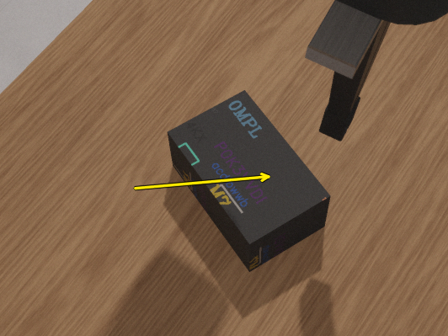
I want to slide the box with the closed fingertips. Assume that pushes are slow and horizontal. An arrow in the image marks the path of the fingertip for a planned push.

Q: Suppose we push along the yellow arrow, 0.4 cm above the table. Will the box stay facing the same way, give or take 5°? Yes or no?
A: No
